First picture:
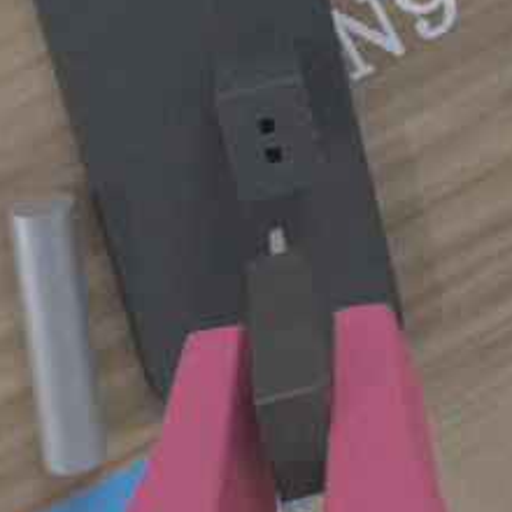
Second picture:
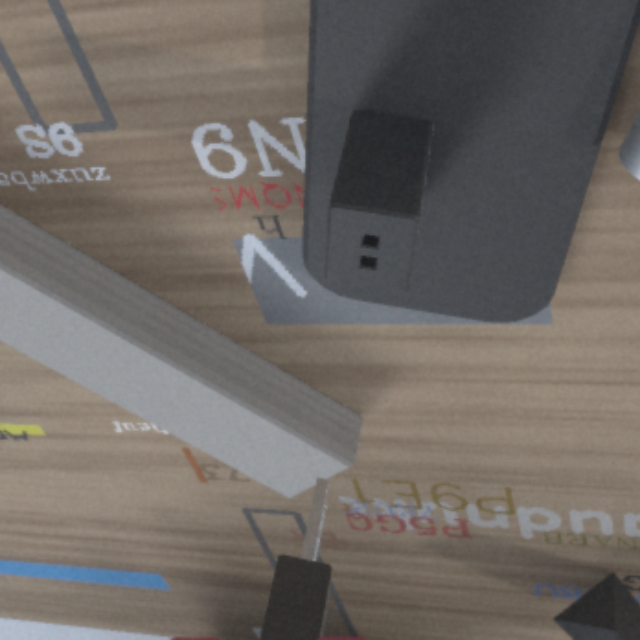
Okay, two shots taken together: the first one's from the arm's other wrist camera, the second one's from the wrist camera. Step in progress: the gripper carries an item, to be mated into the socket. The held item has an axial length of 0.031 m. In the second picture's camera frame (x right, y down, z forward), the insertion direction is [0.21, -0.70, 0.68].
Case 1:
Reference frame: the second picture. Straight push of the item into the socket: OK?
Yes. It's lined up and straight, so slide it straight in.
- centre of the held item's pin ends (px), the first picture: (281,253)
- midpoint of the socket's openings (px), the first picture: (270,142)
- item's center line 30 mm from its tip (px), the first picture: (299,442)
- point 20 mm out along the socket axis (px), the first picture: (277,212)
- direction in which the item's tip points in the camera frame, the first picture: [-0.13, -0.21, 0.97]
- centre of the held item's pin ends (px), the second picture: (322,491)
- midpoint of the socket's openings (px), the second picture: (369,252)
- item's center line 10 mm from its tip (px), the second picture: (301,597)
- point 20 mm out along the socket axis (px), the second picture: (339,404)
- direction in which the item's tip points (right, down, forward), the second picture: [0.21, -0.70, 0.68]
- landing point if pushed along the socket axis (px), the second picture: (369,252)
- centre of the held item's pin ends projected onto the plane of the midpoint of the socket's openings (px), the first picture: (270,142)
